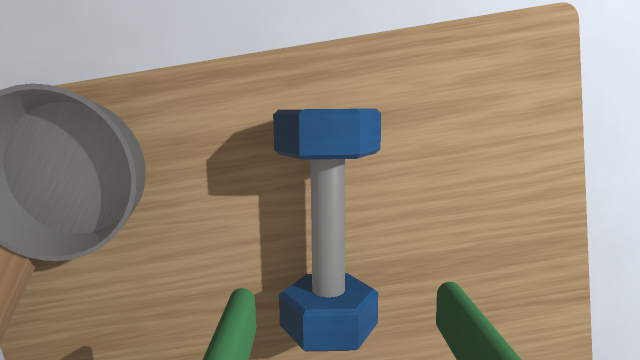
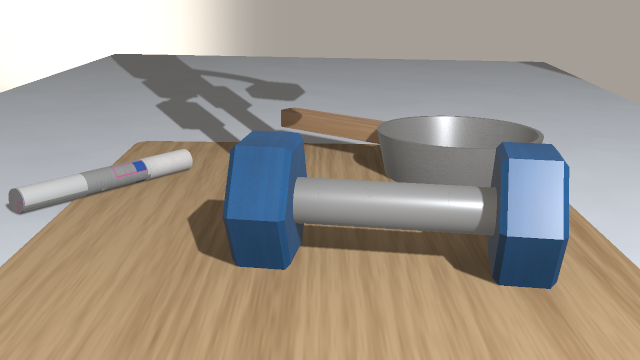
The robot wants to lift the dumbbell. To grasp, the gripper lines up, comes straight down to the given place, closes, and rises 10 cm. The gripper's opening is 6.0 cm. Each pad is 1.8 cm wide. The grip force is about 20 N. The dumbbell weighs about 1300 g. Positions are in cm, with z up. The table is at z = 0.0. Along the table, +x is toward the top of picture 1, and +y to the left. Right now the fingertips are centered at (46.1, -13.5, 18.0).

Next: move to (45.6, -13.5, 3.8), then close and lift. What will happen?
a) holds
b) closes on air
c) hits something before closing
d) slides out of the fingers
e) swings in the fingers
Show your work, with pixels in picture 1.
Open fingertips: (285, 214) and (371, 211)
Their height above the table: 3.8 cm
Way in: clear.
The fingers overlap it by 0.6 cm from their tips.
They meet a corner or a slope.
That's too steep for friction to hold.
Answer: d
